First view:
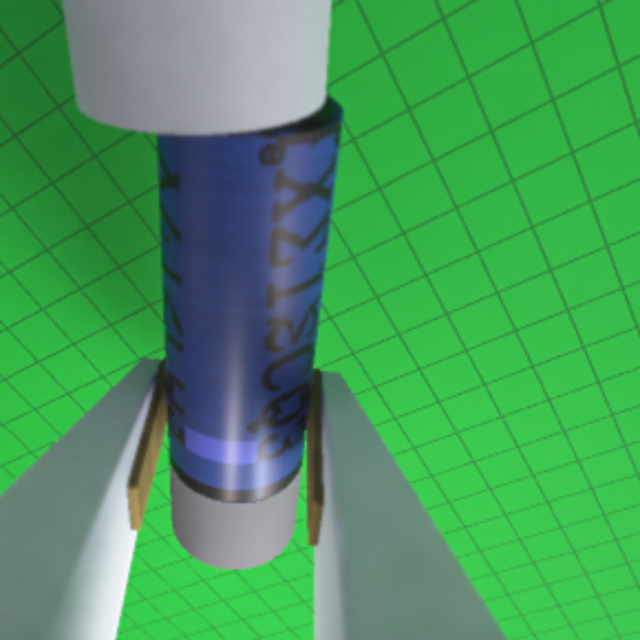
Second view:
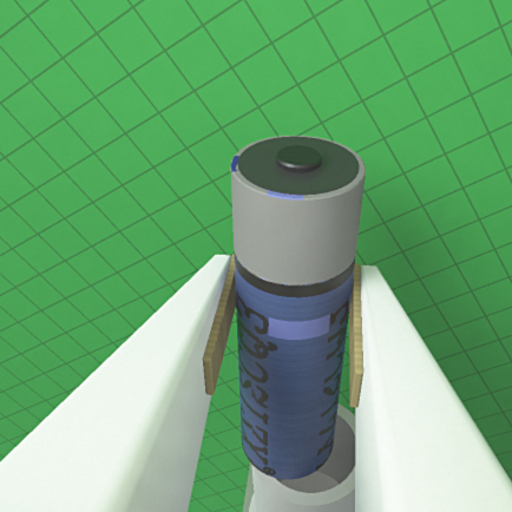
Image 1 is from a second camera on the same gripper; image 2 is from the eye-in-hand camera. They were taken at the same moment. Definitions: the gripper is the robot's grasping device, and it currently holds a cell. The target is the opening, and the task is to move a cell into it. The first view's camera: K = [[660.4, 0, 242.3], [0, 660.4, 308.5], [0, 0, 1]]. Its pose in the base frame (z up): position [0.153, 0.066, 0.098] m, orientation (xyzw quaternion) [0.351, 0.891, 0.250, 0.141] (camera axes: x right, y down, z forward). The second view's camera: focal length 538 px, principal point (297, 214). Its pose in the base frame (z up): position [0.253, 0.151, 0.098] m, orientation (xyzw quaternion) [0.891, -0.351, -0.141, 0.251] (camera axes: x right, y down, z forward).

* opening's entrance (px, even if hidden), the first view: (201, 94)
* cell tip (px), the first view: (250, 101)
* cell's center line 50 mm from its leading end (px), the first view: (237, 430)
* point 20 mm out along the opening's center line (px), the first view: (208, 255)
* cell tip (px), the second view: (287, 436)
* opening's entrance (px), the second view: (310, 446)
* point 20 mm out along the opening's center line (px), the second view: (310, 387)
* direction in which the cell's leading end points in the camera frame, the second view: [-0.03, 0.83, 0.55]
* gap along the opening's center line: 1 mm
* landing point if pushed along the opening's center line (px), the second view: (287, 439)
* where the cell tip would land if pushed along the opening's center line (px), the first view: (250, 91)

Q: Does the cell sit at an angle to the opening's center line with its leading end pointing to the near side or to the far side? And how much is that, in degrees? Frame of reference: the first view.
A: 0 deg

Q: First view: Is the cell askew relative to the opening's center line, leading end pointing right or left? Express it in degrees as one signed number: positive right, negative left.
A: 2

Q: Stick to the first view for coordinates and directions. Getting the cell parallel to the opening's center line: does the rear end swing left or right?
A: right

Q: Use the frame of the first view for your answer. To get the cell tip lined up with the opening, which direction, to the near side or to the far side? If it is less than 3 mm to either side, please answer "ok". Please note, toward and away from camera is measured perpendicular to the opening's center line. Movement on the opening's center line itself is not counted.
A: ok

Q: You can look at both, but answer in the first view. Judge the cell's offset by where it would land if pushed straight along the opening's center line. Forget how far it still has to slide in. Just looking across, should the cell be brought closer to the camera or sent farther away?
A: closer

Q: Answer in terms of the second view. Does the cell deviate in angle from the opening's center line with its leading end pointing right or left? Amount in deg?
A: left, 2 deg

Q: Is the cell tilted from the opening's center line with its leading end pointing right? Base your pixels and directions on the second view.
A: no

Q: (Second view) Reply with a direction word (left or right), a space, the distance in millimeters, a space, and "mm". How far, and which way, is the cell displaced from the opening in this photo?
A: left 5 mm
